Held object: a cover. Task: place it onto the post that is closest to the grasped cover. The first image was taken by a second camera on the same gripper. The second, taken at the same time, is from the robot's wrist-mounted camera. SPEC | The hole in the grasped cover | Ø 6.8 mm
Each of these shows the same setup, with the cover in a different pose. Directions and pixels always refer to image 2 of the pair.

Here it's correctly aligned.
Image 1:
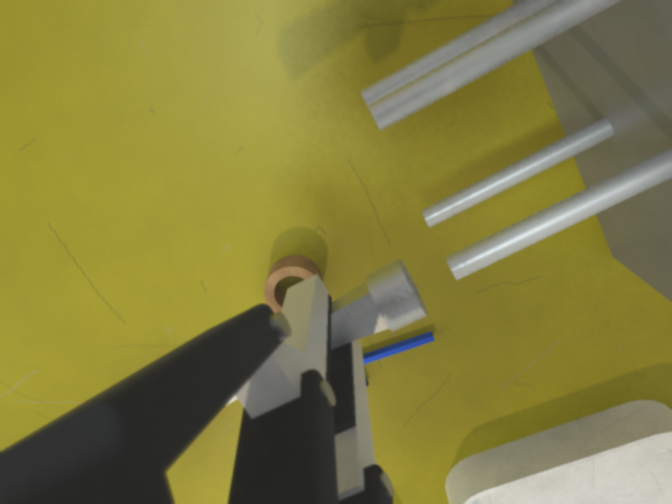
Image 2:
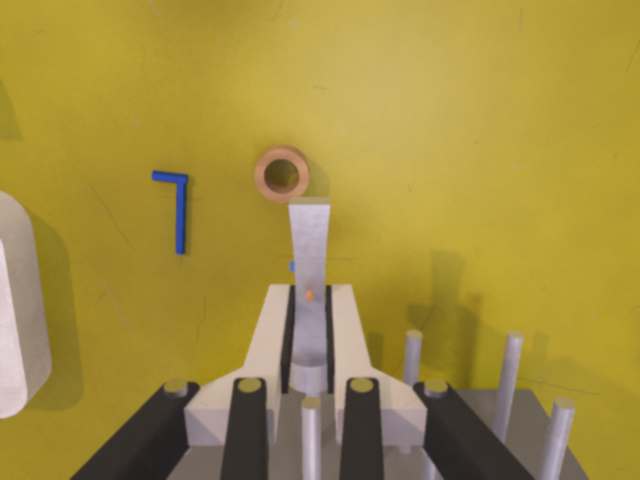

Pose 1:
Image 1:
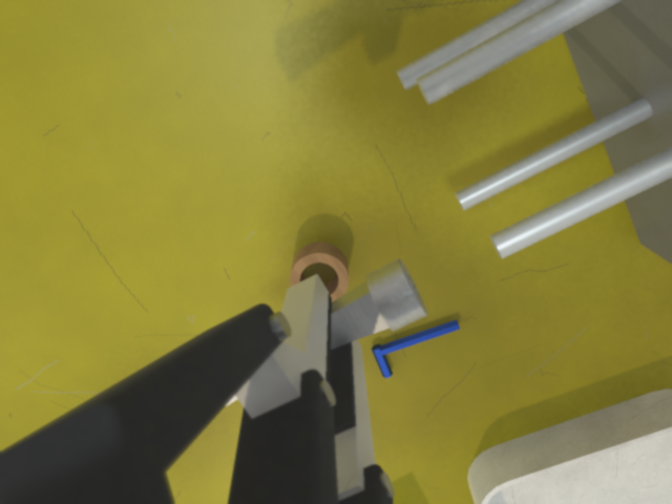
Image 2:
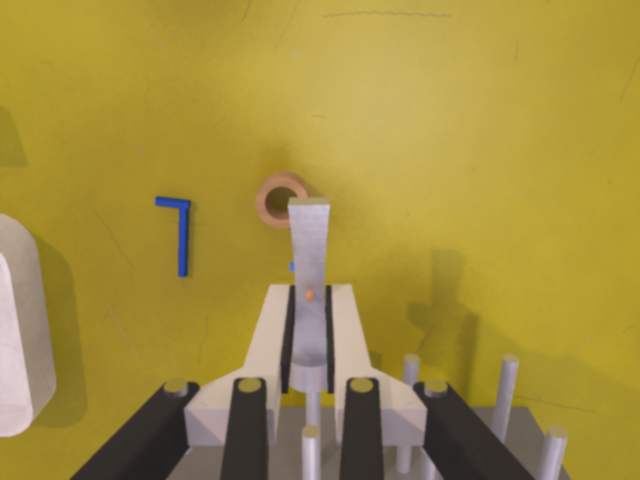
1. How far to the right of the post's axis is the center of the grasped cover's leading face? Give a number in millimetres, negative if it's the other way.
0.2
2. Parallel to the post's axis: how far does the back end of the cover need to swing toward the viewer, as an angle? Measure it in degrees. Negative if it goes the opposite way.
0

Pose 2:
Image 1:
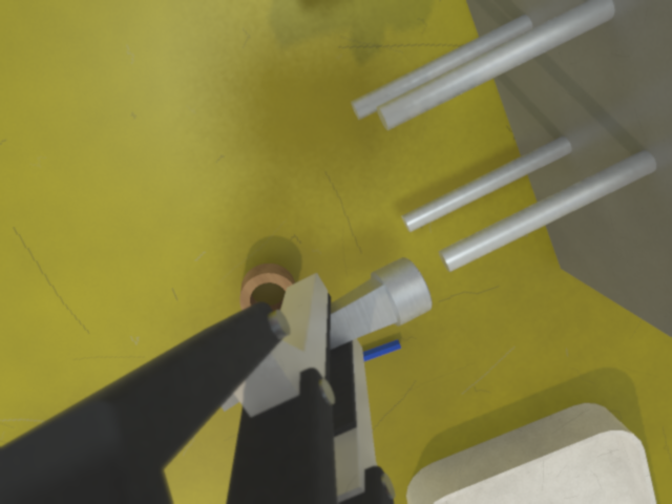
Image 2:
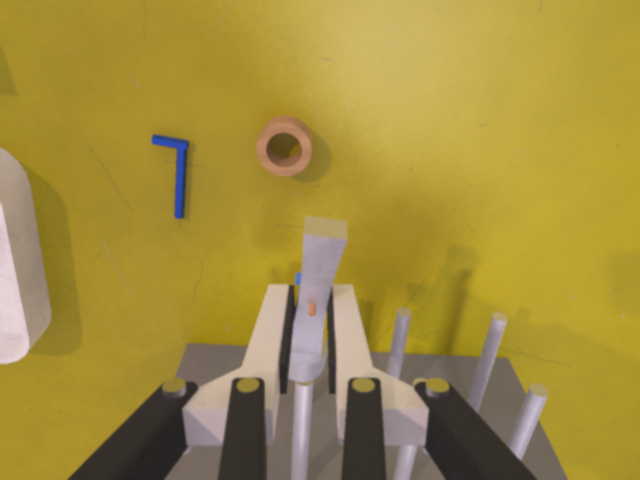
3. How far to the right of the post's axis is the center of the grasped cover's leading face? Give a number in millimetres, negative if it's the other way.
-1.5
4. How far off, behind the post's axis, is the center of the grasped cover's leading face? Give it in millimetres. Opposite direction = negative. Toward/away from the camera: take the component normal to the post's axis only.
-1.3
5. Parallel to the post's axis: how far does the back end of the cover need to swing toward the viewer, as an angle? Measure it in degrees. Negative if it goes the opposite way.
-11

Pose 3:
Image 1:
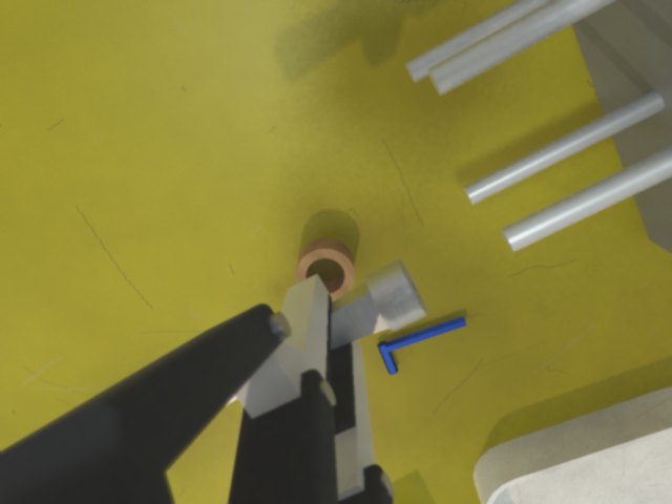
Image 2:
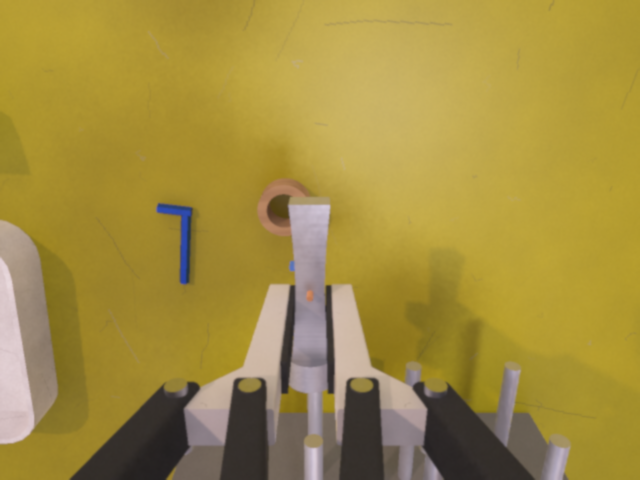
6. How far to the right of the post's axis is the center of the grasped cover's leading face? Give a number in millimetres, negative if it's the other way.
-0.7
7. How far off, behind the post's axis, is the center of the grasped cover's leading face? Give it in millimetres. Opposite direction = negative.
1.0
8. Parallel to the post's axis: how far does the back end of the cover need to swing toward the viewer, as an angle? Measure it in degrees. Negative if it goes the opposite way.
0

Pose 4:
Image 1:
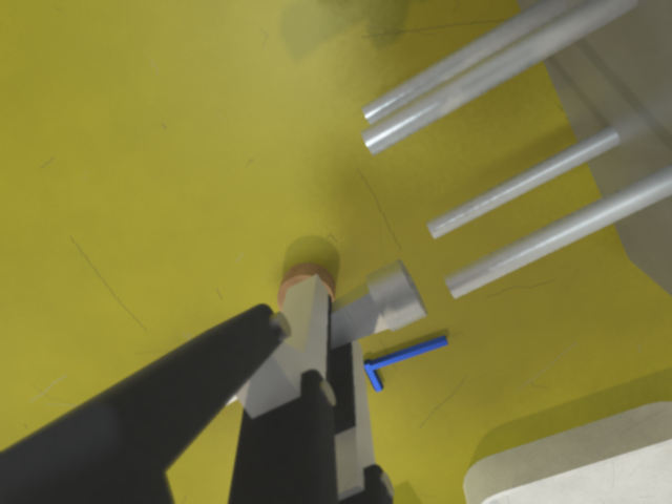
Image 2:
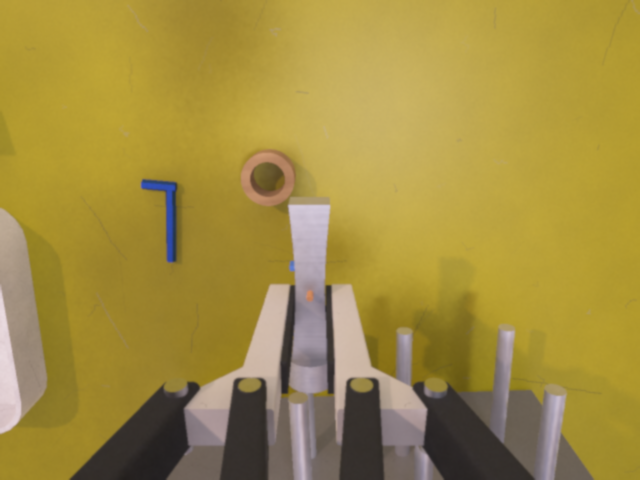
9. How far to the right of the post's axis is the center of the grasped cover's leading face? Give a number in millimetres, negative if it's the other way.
4.5
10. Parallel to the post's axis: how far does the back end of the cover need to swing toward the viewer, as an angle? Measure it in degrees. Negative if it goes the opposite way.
-3
